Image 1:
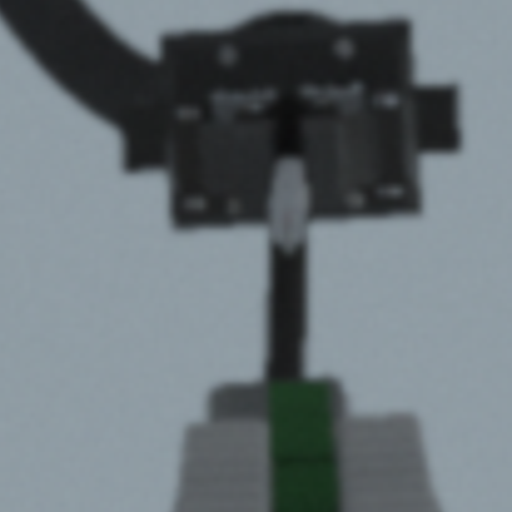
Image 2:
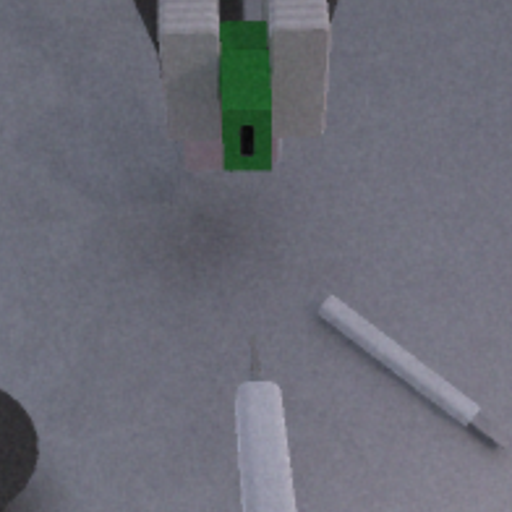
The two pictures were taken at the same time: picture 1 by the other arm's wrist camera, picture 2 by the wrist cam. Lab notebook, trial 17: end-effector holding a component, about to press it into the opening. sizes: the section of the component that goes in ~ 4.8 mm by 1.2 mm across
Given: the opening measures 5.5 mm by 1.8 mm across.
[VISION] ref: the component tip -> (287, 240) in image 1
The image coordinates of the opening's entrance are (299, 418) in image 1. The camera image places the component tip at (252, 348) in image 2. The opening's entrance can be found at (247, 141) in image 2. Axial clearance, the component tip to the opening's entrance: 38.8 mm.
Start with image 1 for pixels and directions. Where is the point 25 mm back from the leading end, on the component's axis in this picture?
(288, 213)
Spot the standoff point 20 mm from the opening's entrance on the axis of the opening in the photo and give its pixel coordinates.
(294, 335)
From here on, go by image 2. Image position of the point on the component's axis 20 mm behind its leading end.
(260, 426)
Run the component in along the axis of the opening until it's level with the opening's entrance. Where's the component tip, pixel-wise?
(245, 172)
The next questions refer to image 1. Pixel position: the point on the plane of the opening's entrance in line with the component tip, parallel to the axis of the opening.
(296, 380)
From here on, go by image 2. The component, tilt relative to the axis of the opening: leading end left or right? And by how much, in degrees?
2 deg left
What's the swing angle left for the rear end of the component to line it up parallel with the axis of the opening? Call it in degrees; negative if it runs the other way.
2
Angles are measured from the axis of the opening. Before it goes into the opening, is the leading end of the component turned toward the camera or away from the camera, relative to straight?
away
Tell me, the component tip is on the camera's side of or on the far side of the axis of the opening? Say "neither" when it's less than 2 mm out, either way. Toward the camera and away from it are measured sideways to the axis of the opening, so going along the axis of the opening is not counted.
Far side
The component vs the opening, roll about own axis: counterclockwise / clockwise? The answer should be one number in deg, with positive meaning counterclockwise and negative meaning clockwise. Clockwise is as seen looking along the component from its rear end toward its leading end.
-2
